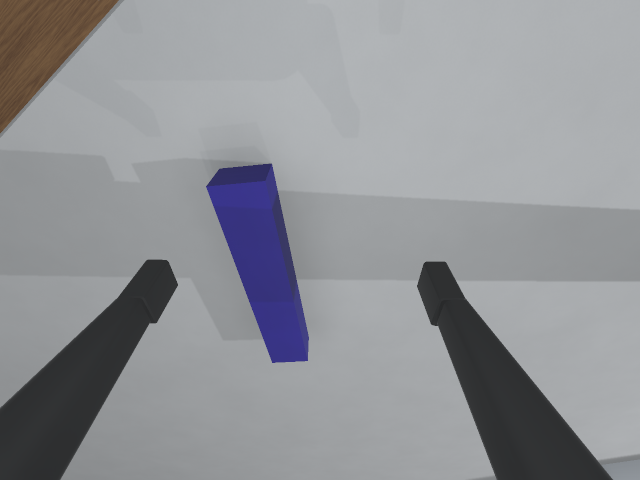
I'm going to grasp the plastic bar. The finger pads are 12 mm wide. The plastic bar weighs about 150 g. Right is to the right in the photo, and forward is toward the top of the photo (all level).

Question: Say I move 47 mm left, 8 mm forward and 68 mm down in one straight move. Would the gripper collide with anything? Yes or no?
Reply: No

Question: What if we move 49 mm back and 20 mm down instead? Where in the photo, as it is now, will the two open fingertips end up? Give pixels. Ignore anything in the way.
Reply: (214, 310) and (391, 312)

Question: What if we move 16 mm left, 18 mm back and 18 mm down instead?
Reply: (169, 273) and (371, 275)
